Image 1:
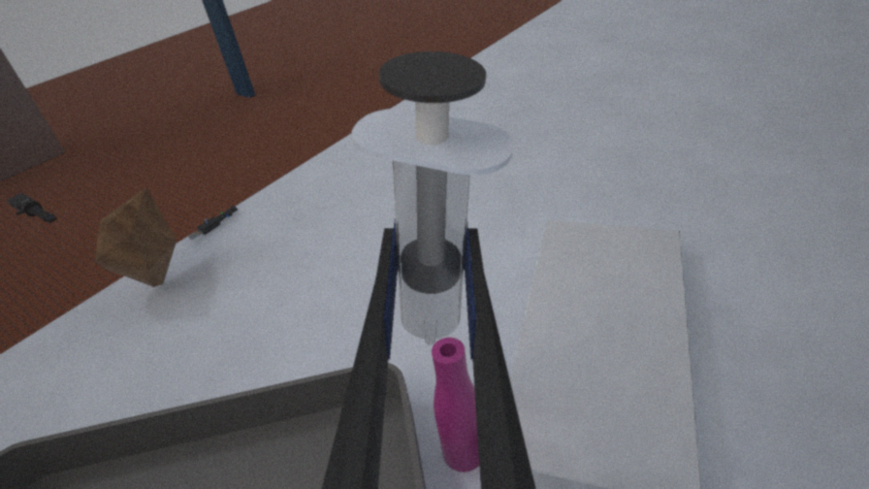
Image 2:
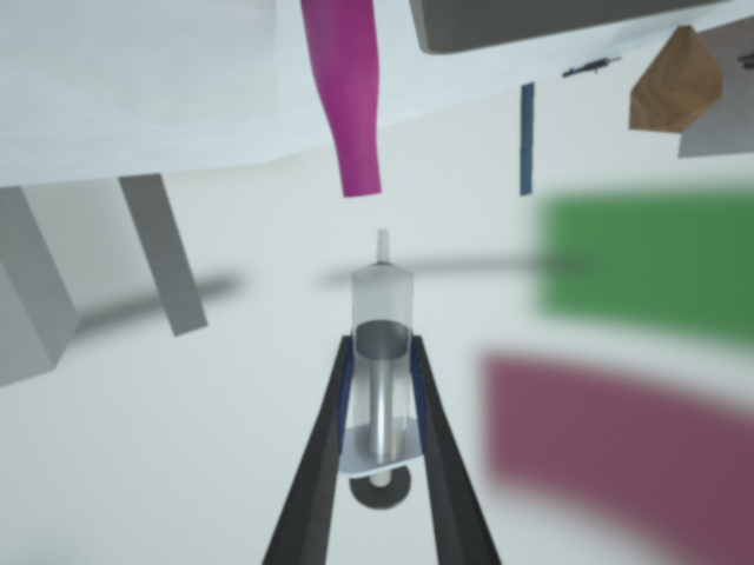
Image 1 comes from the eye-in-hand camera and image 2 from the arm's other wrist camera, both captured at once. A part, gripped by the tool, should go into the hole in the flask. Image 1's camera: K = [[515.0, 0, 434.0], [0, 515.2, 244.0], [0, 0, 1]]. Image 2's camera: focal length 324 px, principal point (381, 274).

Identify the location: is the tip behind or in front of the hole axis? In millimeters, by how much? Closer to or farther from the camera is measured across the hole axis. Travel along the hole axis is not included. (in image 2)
4 mm in front

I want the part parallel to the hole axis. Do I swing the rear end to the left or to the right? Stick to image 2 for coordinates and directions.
right

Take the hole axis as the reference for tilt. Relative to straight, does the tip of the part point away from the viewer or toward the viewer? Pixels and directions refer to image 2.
away
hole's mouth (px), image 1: (448, 350)
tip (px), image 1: (430, 341)
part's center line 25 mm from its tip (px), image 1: (430, 287)
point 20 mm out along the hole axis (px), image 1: (441, 308)
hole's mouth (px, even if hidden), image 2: (362, 194)
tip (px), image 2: (383, 229)
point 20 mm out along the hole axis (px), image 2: (371, 261)
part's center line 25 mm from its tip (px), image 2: (382, 311)
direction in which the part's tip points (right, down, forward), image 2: [0.01, -0.97, -0.25]
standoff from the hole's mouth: 10 mm
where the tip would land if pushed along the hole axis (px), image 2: (379, 193)
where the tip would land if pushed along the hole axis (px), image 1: (433, 361)

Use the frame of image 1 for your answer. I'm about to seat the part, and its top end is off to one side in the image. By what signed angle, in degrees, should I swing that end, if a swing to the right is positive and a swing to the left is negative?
-7°

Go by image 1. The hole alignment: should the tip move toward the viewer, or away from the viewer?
away

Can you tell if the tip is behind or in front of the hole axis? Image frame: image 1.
in front
